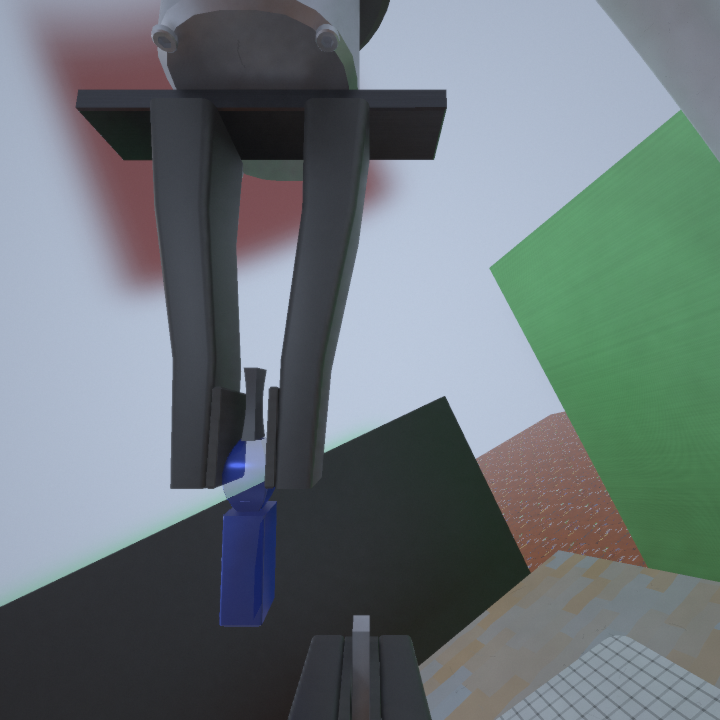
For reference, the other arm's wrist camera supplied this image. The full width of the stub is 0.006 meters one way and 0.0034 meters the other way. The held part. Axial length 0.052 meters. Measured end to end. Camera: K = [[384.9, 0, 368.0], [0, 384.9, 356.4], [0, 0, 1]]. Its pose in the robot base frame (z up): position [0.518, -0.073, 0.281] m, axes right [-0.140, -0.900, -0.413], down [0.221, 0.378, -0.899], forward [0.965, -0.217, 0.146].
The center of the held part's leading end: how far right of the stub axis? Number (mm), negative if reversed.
-23.6
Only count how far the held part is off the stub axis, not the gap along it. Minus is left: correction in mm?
23.6 mm
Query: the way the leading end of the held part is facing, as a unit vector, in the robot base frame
[0.13, 0.40, -0.91]
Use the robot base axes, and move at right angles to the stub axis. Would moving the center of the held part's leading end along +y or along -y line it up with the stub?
-y
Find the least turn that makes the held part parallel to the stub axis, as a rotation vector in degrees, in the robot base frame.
[0, 2, 1]
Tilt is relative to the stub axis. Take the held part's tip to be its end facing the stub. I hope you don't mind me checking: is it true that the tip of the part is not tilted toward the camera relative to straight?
Yes
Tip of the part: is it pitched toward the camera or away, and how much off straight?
Away, 3°
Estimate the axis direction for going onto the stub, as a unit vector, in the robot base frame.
[0.08, 0.41, -0.91]
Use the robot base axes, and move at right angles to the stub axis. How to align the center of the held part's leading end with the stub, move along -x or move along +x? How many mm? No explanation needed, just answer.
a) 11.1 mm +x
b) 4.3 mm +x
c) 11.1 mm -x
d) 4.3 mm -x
d
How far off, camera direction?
4.5 mm too far from the camera.
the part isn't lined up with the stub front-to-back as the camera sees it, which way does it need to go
forward, toward the camera
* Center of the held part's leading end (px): (248, 611)
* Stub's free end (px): (361, 623)
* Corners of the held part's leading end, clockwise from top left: (237, 597), (275, 597), (261, 627), (218, 627)
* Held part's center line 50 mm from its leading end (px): (255, 376)
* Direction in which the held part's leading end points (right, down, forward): [0.00, 1.00, -0.10]
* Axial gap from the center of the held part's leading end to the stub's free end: 1.9 mm
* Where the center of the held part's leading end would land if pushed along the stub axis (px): (248, 620)
